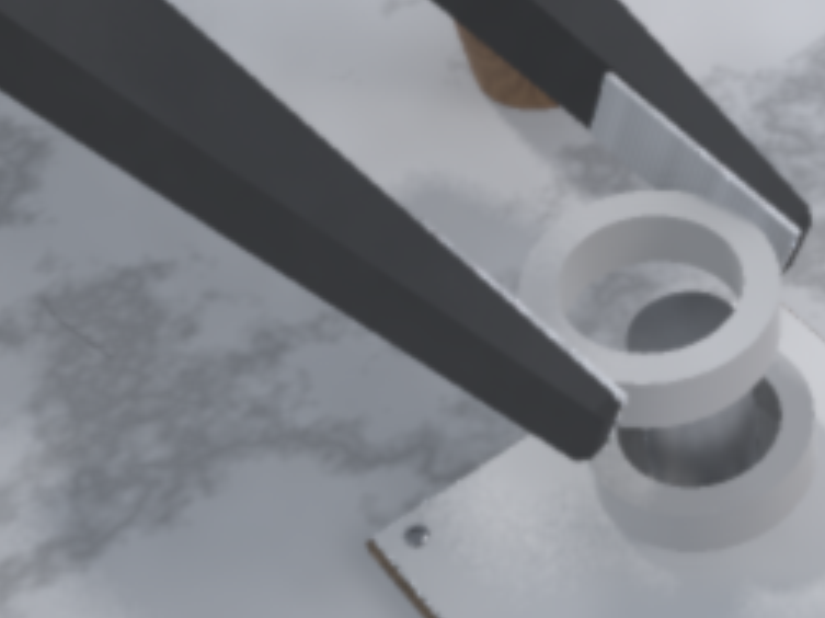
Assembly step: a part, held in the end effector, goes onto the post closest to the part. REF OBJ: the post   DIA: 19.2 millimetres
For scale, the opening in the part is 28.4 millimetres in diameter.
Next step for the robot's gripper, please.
Tilt the part's rear end 3.4° left, pivoting on its bottom. Move the part 4.6 mm right and 4.6 mm away from the camera. Then push it straight on.
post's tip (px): (685, 335)
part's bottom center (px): (654, 328)
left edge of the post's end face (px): (626, 345)
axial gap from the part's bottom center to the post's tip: 8.4 mm
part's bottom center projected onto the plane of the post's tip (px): (660, 361)
